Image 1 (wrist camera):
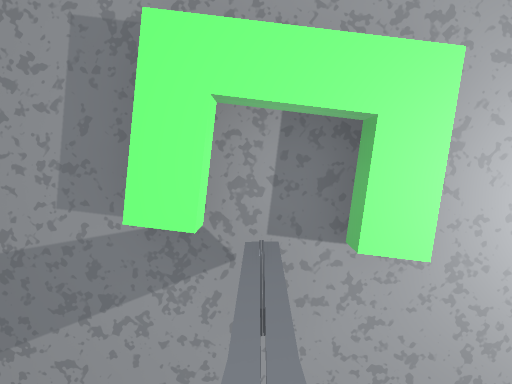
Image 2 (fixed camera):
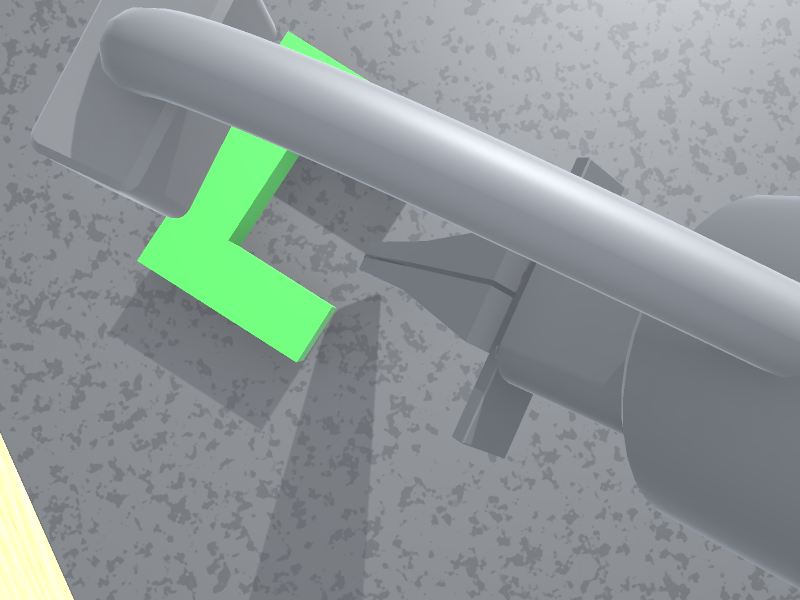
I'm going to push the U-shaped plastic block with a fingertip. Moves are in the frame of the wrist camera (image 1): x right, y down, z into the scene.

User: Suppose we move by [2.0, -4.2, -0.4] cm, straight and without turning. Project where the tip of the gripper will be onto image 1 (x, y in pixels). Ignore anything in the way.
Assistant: [311, 149]

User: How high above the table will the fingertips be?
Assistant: 1.4 cm

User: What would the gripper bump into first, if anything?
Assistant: Nothing
